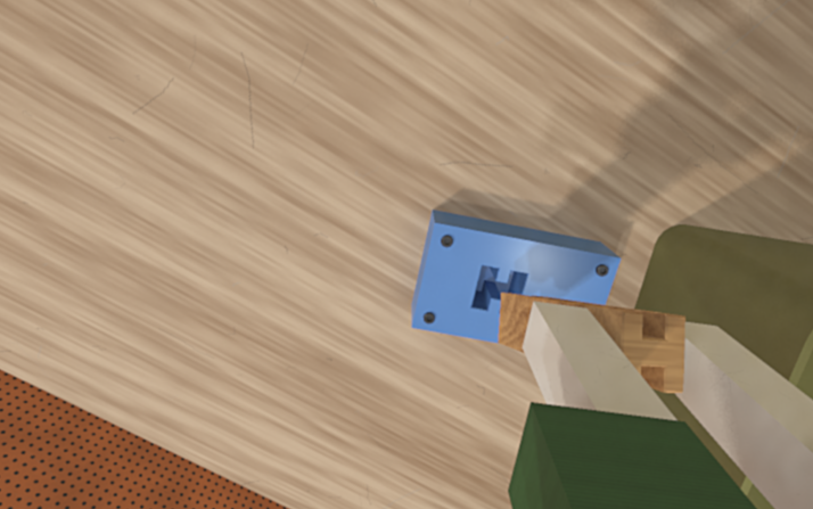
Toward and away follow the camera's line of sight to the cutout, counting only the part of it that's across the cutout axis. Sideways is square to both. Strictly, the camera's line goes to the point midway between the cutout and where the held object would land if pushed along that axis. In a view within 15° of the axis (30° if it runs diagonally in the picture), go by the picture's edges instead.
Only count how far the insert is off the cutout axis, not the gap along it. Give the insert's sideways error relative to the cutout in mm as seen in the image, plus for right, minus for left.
+2.8 mm

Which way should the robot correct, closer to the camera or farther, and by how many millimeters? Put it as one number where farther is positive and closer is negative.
-2.2 mm

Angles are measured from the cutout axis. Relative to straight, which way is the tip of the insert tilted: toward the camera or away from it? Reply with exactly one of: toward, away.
away

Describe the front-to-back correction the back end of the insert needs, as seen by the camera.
Leaning away from the camera

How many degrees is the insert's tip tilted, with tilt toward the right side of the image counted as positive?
-22°

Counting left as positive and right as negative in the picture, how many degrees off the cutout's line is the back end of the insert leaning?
-22°

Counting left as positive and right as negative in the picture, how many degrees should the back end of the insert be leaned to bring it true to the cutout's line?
22°

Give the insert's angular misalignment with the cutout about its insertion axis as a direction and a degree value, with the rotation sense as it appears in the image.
anticlockwise 3 deg

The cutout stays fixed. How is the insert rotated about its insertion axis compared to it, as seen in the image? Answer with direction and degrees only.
counterclockwise 3 degrees

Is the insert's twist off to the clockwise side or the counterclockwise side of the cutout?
counterclockwise
